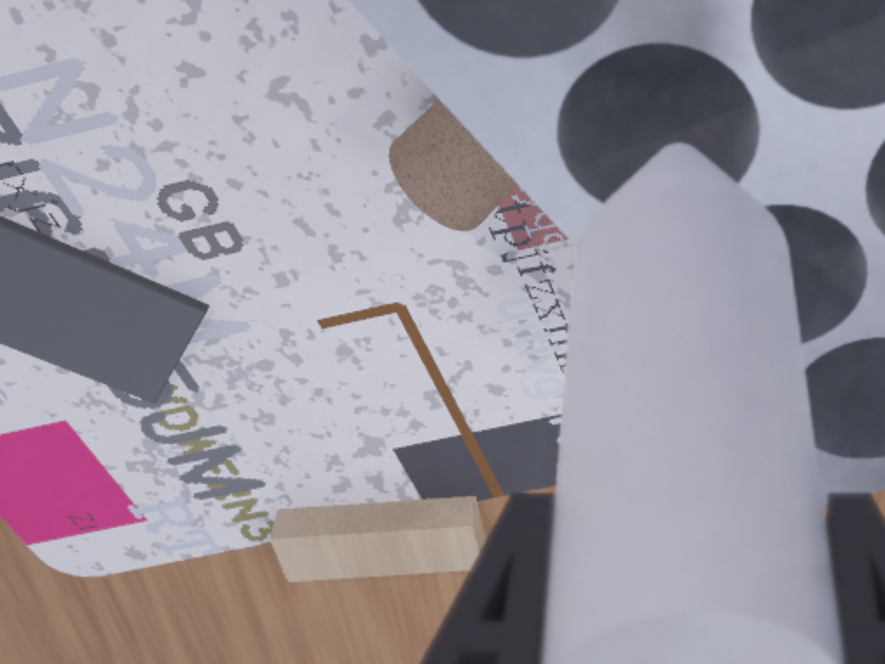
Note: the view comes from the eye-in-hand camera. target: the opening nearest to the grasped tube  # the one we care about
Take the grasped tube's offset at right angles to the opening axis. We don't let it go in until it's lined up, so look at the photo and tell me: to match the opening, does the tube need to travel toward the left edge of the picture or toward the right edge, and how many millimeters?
Toward the left edge, 3 mm

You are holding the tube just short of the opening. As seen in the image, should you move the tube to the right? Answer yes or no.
No

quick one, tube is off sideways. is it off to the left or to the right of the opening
to the right

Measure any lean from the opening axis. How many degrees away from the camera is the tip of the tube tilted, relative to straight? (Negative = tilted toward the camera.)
2°
